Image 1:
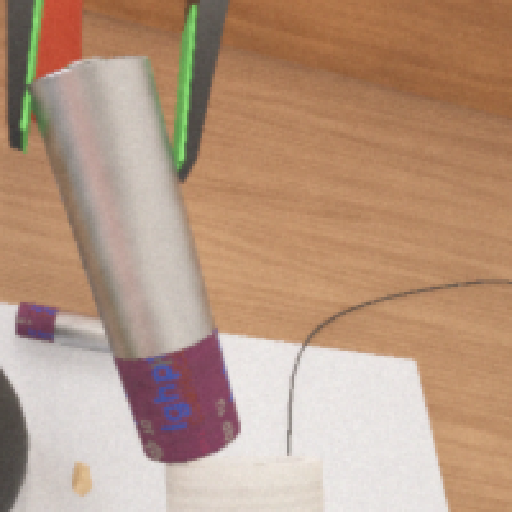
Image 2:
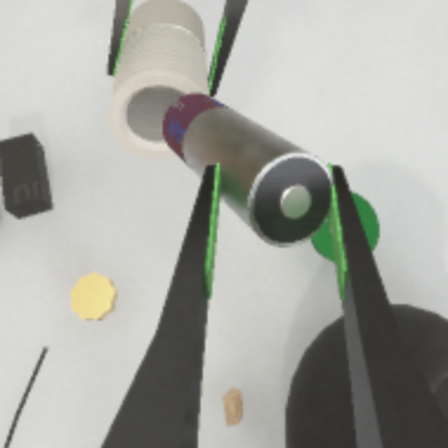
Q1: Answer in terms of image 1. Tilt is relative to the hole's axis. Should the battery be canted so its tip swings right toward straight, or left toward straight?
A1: Left
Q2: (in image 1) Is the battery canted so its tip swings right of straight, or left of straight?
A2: Right
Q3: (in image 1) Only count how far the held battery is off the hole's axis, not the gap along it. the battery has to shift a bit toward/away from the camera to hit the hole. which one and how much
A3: away, 3.5 mm
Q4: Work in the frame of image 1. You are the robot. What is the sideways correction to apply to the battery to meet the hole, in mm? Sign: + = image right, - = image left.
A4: +10.6 mm
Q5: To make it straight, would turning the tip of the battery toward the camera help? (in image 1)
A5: Yes
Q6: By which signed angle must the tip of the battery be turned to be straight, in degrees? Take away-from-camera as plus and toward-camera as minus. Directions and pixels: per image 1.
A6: -24°
